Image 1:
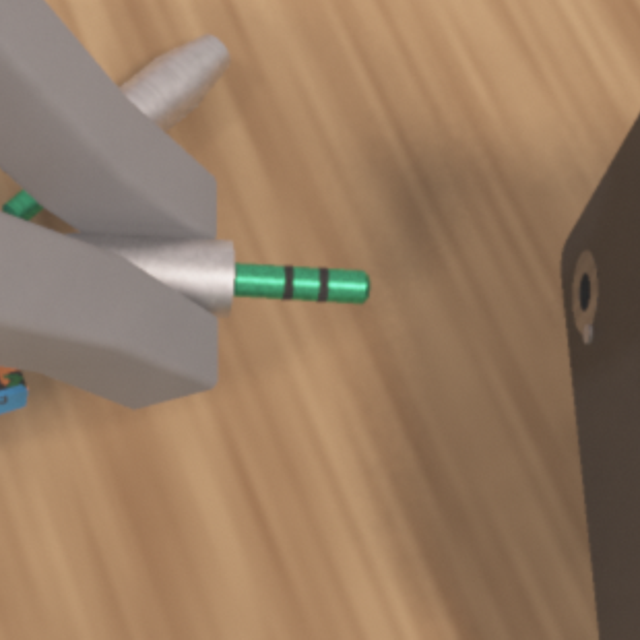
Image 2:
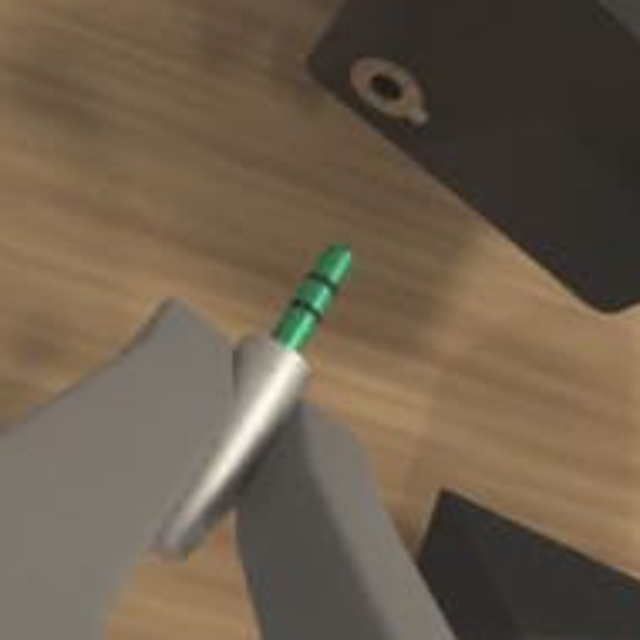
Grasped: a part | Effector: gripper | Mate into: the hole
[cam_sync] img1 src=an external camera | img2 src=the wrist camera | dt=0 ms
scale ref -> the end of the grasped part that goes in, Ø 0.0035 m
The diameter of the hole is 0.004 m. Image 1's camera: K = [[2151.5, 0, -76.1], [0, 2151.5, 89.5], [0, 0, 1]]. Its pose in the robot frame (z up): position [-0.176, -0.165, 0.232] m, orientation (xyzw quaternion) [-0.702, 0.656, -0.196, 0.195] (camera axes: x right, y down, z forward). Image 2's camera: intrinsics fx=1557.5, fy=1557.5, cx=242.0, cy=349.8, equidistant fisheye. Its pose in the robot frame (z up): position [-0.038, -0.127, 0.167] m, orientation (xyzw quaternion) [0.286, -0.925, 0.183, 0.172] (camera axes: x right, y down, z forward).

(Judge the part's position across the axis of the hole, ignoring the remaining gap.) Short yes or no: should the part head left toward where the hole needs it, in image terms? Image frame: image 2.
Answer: Yes
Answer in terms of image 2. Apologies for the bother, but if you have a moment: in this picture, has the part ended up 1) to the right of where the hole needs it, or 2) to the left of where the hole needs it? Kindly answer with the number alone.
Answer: 1
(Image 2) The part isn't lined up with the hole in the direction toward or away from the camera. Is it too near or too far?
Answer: Too near
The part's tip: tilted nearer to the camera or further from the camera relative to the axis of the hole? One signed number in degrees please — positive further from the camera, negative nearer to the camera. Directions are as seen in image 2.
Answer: -2
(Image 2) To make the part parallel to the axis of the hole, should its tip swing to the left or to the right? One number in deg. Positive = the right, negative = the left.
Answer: -1
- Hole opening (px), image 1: (585, 292)
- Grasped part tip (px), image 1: (368, 287)
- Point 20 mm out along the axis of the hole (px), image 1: (393, 279)
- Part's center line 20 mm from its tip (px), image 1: (170, 275)
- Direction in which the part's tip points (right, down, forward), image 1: [1.00, 0.06, -0.05]
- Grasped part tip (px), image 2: (342, 252)
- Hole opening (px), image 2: (386, 87)
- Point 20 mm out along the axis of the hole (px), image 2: (306, 218)
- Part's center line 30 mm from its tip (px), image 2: (193, 493)
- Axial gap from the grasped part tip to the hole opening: 23.8 mm
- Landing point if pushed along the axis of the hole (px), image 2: (436, 91)
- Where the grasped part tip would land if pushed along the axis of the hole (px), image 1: (603, 302)
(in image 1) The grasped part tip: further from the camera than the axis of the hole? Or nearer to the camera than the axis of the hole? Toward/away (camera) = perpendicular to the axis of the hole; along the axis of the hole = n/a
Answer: Nearer
